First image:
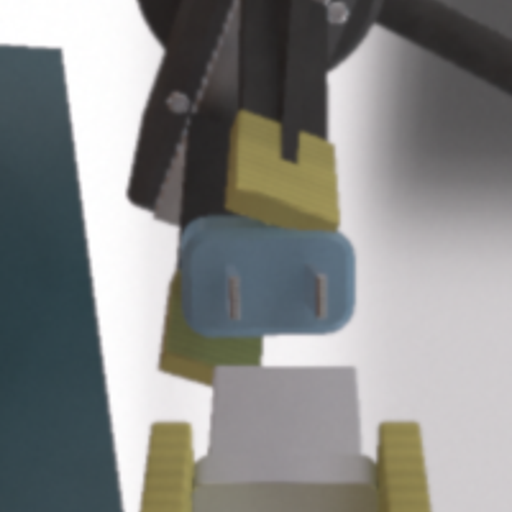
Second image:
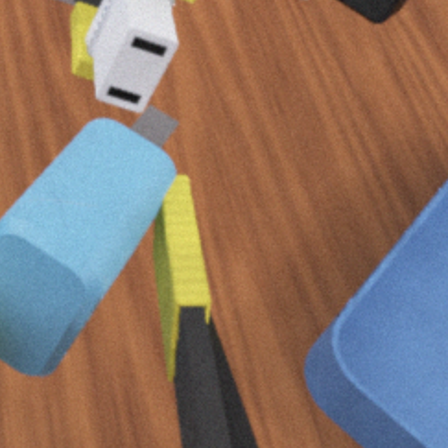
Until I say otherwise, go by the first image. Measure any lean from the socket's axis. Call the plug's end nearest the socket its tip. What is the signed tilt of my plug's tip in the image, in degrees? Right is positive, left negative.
5°
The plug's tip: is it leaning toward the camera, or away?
toward
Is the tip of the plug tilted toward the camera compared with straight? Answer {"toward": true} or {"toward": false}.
{"toward": true}
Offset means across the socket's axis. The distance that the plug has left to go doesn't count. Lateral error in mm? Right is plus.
-1.0 mm
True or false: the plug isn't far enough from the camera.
True
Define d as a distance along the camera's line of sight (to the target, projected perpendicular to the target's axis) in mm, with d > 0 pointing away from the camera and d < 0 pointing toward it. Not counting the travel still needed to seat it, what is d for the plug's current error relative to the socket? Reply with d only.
-1.6
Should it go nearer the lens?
No
